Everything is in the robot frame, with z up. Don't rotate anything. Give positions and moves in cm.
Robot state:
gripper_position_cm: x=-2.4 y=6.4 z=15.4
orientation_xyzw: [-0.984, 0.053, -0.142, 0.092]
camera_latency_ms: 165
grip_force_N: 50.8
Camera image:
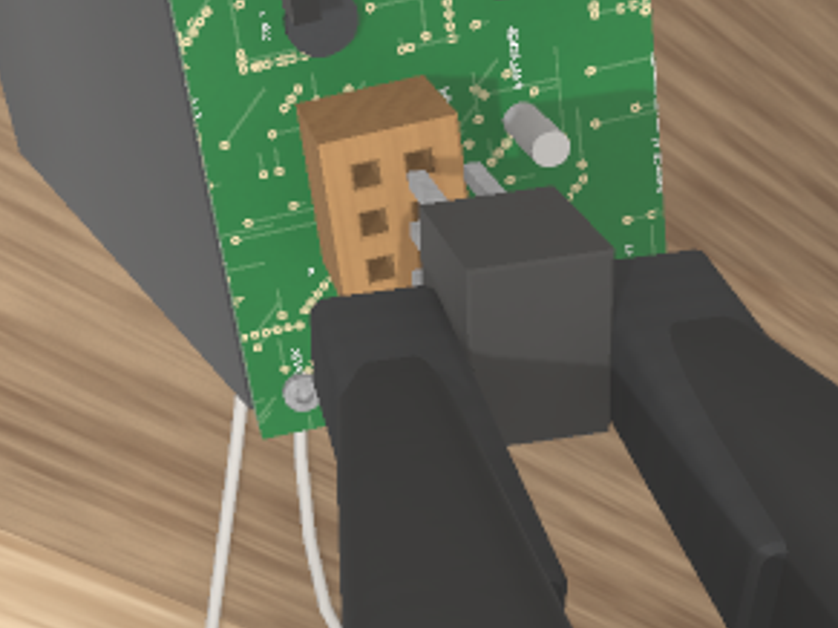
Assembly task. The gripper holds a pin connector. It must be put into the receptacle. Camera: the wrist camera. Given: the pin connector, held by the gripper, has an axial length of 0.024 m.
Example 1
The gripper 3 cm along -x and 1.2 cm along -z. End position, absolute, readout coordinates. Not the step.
x=-5.4 y=6.4 z=14.2
